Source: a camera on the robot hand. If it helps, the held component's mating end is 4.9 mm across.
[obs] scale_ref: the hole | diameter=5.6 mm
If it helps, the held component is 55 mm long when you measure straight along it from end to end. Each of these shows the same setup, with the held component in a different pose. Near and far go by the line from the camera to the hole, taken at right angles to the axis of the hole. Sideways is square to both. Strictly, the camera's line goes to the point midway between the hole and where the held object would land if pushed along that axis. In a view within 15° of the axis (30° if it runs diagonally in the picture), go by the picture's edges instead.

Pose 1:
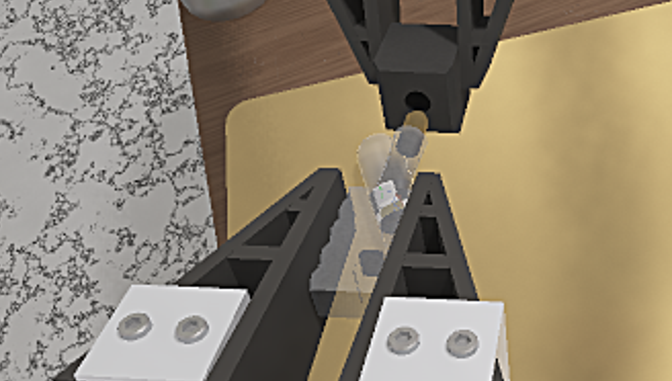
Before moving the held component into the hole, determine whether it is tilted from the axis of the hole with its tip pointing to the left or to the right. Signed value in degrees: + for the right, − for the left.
0
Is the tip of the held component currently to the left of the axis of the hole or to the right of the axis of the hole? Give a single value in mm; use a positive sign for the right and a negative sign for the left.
1.2
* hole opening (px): (417, 102)

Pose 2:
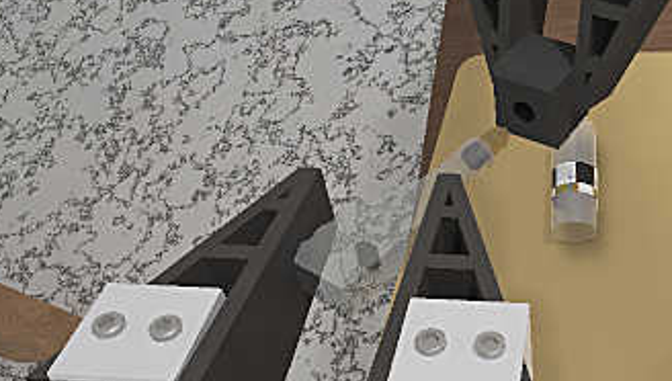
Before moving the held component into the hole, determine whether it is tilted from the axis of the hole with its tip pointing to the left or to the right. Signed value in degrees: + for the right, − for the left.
5
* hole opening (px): (523, 112)

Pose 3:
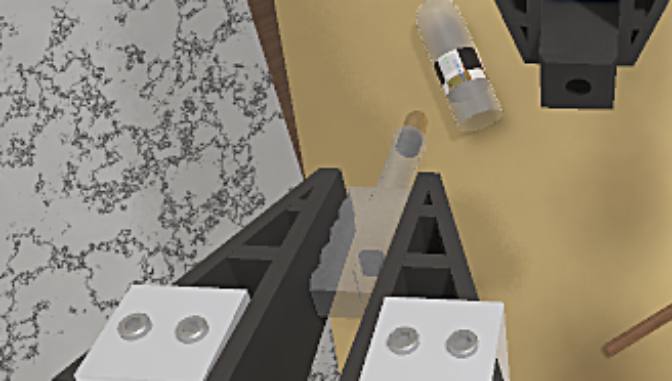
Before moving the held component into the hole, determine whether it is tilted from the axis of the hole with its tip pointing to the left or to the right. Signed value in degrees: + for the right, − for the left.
3
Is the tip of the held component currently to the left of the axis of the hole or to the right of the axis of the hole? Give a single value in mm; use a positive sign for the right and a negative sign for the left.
-33.9
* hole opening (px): (578, 87)
